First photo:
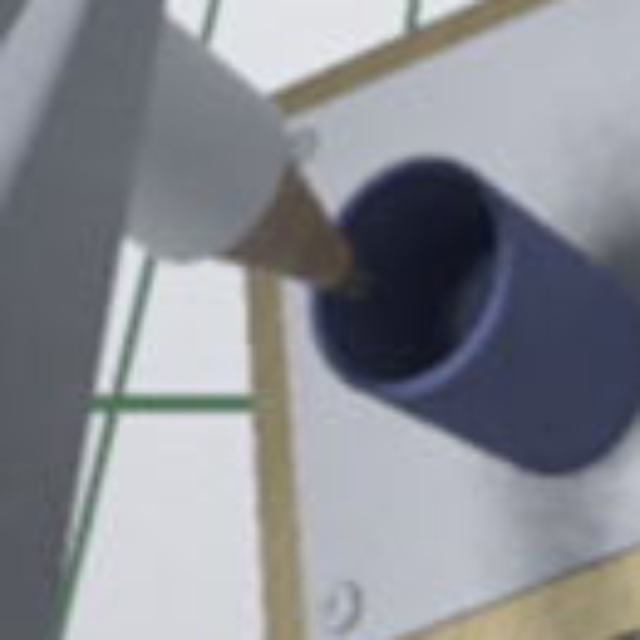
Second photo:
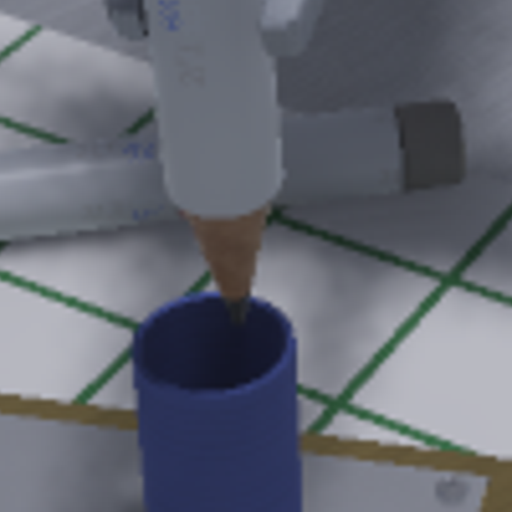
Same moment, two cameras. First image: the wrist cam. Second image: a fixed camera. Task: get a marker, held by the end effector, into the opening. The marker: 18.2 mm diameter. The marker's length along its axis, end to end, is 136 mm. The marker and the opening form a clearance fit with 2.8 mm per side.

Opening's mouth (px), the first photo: (407, 270)
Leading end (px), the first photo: (363, 289)
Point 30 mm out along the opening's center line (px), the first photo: (268, 185)
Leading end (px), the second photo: (238, 321)
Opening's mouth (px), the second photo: (213, 343)
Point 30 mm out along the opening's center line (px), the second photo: (203, 195)
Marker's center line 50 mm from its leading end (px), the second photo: (215, 84)
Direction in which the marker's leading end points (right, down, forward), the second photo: [0.00, 0.78, 0.62]
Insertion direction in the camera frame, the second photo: [-0.01, 0.84, 0.55]
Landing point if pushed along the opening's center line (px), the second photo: (239, 339)
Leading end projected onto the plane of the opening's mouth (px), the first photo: (379, 298)
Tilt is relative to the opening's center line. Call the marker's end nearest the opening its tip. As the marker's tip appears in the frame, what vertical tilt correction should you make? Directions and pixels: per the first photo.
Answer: Tip tilted up
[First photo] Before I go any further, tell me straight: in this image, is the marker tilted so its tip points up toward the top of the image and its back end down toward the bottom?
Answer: No
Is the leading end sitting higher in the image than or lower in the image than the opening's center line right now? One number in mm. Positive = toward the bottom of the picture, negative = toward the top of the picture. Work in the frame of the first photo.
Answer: +4.0
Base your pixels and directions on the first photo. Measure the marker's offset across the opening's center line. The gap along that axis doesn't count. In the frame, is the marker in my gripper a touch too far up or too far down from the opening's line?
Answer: down
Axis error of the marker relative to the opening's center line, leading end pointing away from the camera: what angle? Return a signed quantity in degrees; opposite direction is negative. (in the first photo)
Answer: -4
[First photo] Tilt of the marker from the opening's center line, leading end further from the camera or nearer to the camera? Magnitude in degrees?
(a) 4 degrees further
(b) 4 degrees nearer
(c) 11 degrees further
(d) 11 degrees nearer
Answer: b
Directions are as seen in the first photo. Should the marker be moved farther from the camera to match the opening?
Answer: No
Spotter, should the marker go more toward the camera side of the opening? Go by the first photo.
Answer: Yes
